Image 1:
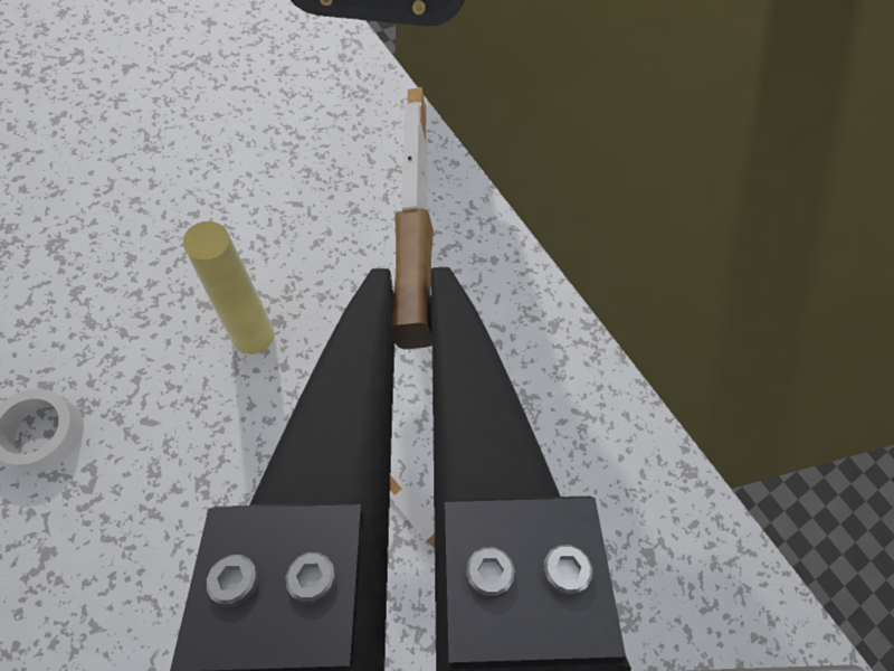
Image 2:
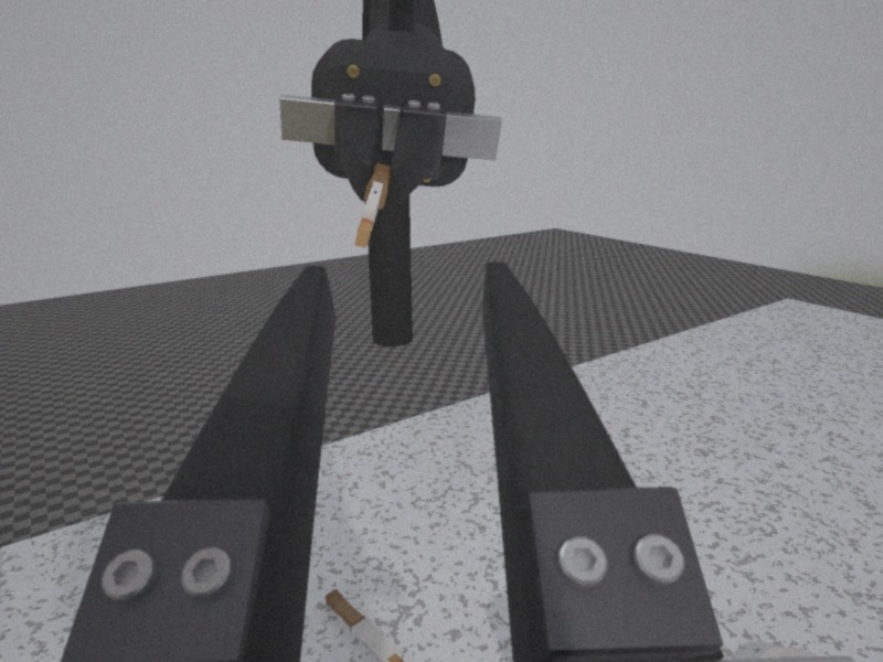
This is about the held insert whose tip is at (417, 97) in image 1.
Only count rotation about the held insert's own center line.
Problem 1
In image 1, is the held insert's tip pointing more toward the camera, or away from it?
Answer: away

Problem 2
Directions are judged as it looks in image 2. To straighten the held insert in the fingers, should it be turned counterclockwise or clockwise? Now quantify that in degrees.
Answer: 10° counterclockwise
